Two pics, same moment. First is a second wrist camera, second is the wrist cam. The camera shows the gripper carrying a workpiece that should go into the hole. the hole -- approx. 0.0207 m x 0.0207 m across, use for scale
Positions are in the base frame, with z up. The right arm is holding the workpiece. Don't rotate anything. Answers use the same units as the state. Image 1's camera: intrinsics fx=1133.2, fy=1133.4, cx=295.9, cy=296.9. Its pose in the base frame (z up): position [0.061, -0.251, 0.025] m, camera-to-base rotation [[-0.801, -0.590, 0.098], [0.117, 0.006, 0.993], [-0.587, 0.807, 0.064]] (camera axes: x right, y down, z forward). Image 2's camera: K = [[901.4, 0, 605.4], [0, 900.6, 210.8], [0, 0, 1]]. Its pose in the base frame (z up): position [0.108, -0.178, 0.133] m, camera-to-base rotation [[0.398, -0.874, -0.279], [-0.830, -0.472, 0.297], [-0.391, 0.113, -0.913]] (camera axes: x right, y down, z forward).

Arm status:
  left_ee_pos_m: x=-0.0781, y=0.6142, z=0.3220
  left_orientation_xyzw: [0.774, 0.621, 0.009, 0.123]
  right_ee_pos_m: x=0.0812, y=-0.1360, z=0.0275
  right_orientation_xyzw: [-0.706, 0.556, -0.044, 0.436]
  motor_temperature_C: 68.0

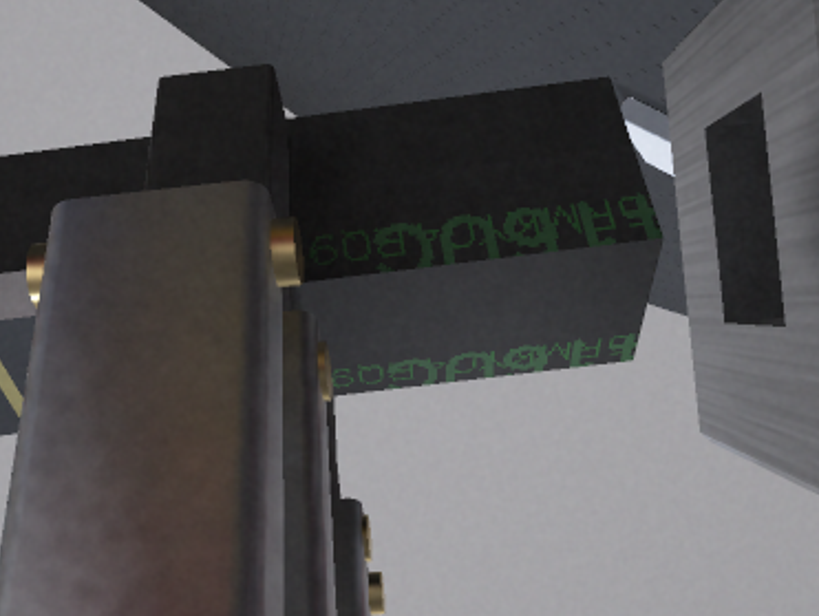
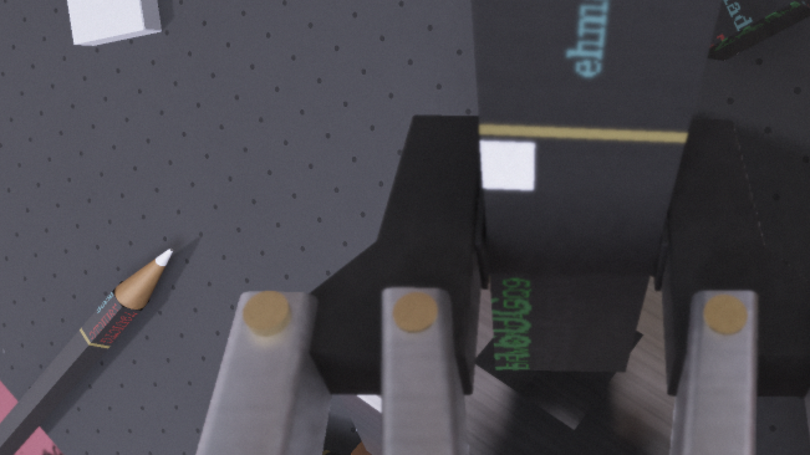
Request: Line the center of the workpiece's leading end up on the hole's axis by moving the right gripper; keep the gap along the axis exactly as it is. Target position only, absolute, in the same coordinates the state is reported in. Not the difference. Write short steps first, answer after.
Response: Now at x=0.0812, y=-0.1360, z=0.0275
Move by x=-0.0006, y=0.0000, z=0.0006
x: 0.0812 - 0.0006 = 0.0806
y: -0.1360 + 0.0000 = -0.1360
z: 0.0275 + 0.0006 = 0.0281
So: x=0.0806, y=-0.1360, z=0.0281
